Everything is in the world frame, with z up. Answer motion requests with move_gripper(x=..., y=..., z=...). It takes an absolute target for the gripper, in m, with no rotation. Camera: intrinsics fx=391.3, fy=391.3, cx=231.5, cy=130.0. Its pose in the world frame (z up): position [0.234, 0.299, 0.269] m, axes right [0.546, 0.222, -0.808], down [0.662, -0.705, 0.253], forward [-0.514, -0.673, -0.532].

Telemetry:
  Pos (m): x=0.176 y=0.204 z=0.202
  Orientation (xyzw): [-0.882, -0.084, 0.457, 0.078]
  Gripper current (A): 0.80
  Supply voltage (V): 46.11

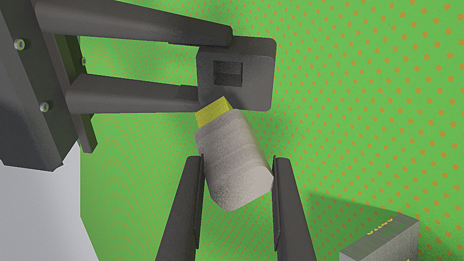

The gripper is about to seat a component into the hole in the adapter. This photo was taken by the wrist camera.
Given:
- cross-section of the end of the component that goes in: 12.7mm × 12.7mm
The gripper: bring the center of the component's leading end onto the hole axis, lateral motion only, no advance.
move_gripper(x=0.176, y=0.202, z=0.202)
